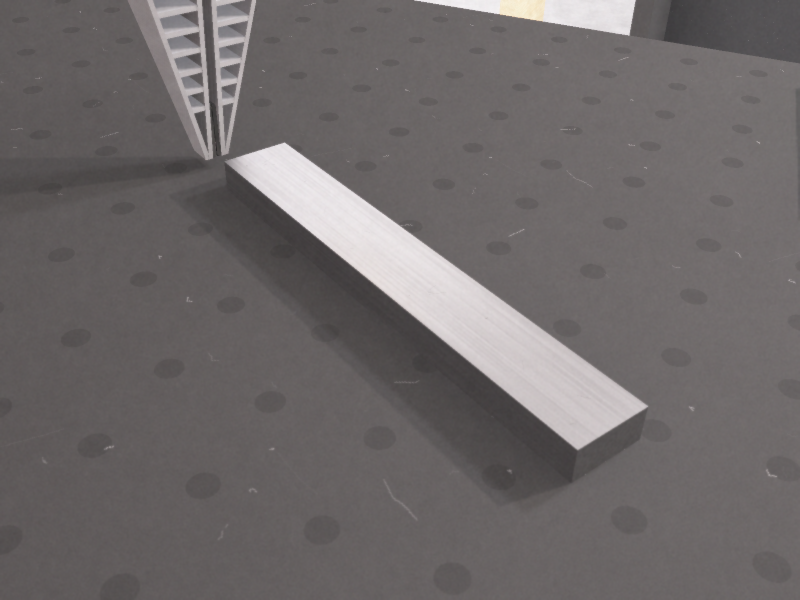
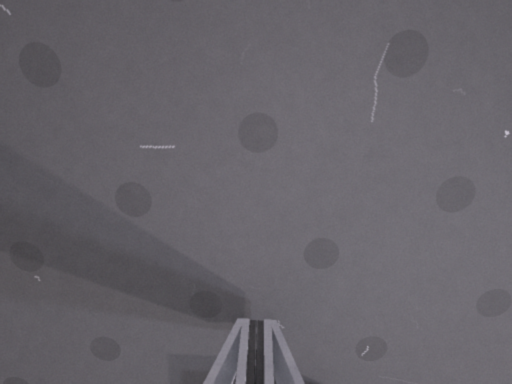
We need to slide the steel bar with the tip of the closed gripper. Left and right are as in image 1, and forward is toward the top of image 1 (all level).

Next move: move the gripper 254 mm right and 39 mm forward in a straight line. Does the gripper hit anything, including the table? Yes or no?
No
